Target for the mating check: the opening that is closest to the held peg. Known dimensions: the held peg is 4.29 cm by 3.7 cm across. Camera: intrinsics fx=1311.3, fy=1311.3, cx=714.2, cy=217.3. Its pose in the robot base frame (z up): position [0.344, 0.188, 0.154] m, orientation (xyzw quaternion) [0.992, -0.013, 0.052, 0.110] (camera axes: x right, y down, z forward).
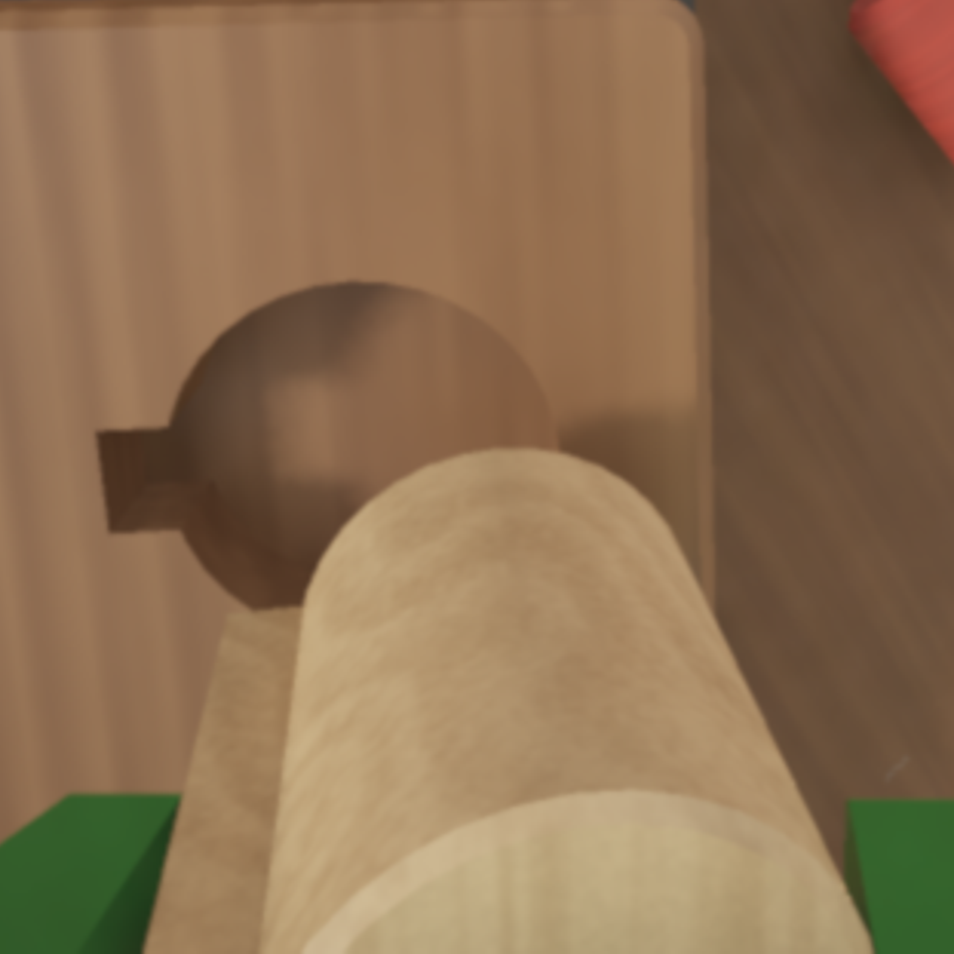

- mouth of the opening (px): (365, 467)
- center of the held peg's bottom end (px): (501, 627)
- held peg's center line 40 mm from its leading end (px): (550, 920)
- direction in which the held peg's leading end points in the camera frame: [-0.24, -0.19, 0.95]
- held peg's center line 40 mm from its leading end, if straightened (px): (470, 941)
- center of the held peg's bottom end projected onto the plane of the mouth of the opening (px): (505, 584)
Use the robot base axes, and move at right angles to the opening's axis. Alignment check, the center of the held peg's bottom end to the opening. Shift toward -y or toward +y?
+y
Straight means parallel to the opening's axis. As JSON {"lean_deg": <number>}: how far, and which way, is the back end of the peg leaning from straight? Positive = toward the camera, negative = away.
{"lean_deg": 3}
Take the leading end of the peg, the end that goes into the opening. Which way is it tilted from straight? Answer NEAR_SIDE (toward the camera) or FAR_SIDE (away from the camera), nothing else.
FAR_SIDE
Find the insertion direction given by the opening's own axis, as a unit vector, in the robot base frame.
[0.00, 0.00, -1.00]
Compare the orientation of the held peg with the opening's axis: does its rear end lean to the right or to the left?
right
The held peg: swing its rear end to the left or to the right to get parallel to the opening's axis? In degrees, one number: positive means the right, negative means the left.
-7
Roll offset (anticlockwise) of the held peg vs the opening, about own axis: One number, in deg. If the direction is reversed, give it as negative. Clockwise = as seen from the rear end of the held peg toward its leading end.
-2
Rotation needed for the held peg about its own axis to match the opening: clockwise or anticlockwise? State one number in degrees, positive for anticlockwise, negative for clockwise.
2
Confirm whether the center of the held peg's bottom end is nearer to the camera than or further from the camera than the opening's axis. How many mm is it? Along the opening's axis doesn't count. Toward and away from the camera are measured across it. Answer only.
further, 9.8 mm
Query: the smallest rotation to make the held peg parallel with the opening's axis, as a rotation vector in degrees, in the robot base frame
[1, -8, 0]
